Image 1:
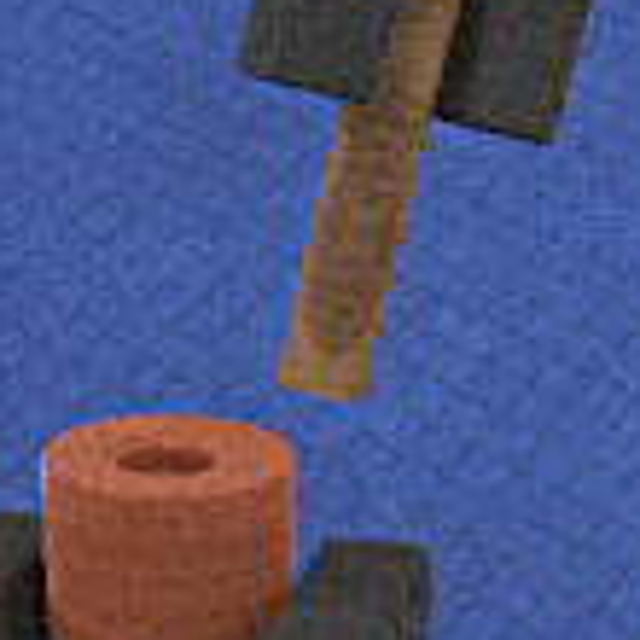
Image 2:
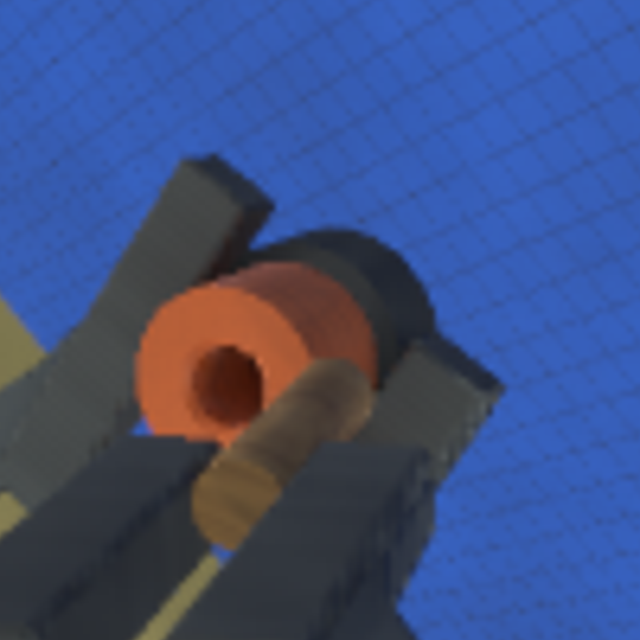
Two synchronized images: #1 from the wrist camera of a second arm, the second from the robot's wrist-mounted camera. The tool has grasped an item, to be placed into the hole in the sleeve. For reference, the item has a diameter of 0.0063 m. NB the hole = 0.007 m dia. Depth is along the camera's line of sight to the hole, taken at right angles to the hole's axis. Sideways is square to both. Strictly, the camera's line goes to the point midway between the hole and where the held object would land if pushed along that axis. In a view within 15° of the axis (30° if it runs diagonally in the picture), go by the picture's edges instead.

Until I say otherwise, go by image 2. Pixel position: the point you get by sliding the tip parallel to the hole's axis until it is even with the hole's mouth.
[351, 386]

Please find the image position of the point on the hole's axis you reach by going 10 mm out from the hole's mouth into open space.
[164, 417]

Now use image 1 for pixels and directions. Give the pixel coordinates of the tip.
[318, 388]

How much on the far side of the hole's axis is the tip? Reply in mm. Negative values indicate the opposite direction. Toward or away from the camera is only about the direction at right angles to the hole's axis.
5.2

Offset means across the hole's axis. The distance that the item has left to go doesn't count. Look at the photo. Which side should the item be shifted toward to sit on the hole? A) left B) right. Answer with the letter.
A

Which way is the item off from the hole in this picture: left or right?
right

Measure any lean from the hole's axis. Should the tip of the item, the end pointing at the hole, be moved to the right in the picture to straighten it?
Yes

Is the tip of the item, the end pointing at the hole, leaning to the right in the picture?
No

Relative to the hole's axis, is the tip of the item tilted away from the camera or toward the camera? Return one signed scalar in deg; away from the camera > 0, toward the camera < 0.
-4

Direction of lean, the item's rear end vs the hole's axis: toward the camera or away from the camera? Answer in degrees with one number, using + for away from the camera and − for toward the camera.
4

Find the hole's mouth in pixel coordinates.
[167, 454]

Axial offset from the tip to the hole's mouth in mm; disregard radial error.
3.2 mm

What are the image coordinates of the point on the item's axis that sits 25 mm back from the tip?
[404, 39]

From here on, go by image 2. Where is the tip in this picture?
[334, 395]

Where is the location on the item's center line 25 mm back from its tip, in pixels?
[254, 487]

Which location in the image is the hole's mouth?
[224, 388]

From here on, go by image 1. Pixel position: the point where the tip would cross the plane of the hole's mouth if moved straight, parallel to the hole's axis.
[318, 431]

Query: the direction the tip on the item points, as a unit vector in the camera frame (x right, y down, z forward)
[-0.25, 0.96, 0.11]
